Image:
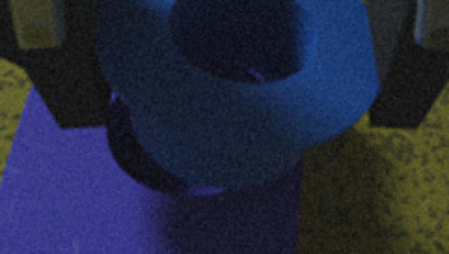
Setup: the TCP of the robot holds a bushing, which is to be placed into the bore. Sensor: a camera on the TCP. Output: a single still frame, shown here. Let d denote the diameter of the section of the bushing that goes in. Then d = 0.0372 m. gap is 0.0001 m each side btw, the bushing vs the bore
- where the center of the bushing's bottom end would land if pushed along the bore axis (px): x=222, y=127
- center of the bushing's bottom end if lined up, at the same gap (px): x=190, y=101
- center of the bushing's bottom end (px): x=222, y=109
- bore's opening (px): x=192, y=120
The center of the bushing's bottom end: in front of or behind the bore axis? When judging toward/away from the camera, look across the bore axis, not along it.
in front
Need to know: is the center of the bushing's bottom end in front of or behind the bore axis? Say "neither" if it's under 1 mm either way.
in front
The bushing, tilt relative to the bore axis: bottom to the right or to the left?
left
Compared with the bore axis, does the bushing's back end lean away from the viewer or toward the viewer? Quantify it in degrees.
toward, 1°
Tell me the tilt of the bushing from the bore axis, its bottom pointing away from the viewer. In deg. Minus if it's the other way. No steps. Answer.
1
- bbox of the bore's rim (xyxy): [106, 55, 280, 195]
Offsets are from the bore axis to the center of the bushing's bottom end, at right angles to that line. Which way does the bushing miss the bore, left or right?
right
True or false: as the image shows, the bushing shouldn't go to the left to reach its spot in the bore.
False
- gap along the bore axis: 6.5 mm
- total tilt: 9°
